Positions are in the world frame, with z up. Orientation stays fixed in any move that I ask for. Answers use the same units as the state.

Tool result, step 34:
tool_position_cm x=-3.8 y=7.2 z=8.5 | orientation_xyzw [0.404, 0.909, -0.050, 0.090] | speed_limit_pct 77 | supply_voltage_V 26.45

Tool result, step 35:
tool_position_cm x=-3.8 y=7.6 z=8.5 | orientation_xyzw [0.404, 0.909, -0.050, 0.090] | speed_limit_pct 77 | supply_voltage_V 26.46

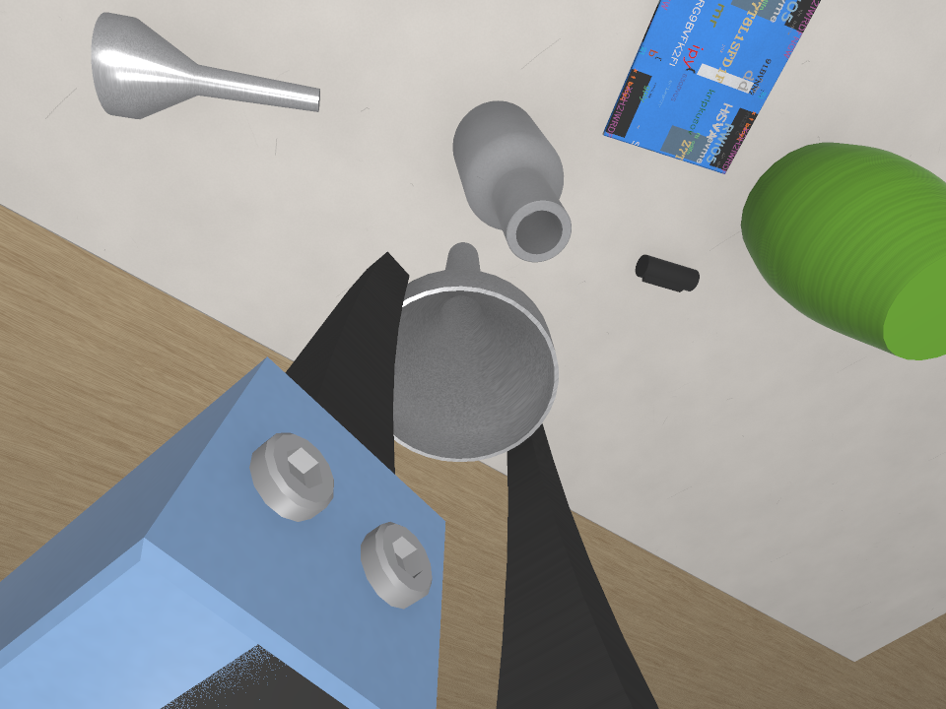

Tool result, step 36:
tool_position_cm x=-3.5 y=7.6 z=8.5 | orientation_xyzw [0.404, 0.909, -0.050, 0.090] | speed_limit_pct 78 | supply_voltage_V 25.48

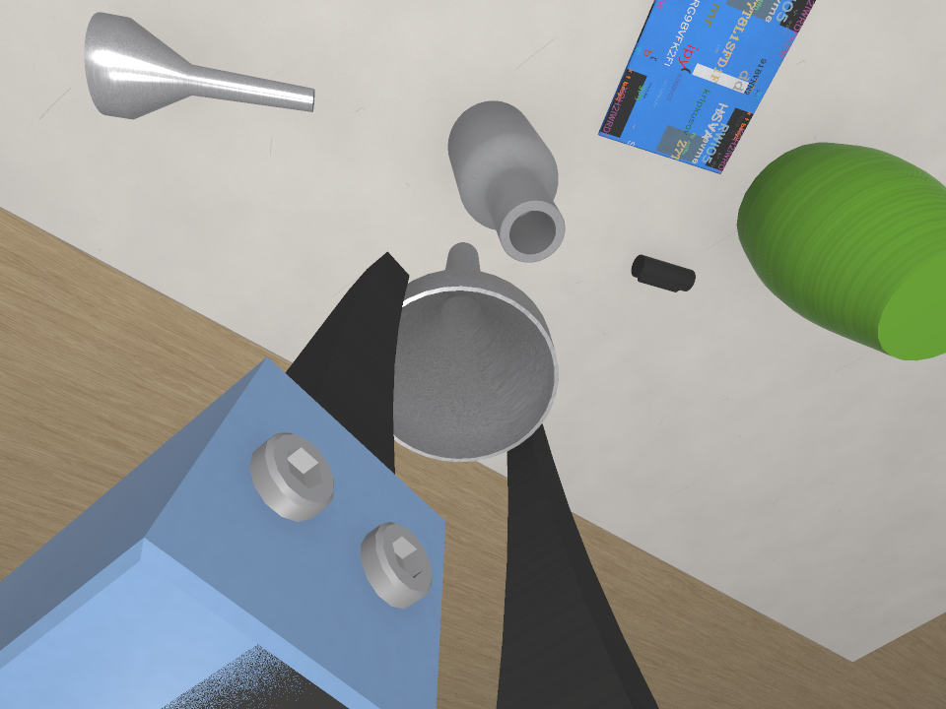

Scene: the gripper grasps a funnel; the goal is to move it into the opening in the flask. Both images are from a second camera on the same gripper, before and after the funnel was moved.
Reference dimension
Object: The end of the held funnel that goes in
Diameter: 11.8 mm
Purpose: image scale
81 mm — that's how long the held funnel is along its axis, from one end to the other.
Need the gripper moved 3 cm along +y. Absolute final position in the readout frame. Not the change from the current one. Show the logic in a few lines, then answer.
Now at x=-3.5 y=7.6 z=8.5
Move by x=0.0 y=3.0 z=0.0
x: -3.5 + 0.0 = -3.5
y: 7.6 + 3.0 = 10.6
z: 8.5 + 0.0 = 8.5
So: x=-3.5 y=10.6 z=8.5
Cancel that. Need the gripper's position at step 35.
x=-3.8 y=7.6 z=8.5
